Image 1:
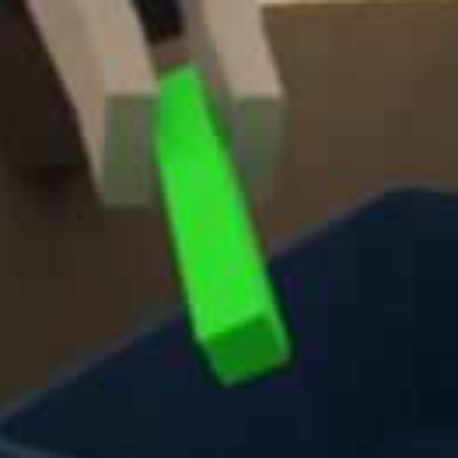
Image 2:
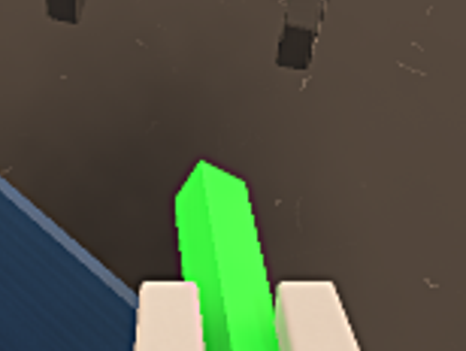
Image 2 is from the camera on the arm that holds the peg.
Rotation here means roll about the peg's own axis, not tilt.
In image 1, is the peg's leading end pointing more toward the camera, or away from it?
Toward
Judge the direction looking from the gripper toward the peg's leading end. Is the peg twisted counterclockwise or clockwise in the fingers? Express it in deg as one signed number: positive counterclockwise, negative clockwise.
-29
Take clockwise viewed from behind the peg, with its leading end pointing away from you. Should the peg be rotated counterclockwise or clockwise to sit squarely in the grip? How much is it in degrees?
Counterclockwise, 29 degrees
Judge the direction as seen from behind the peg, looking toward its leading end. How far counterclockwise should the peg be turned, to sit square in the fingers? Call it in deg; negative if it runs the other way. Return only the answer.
29
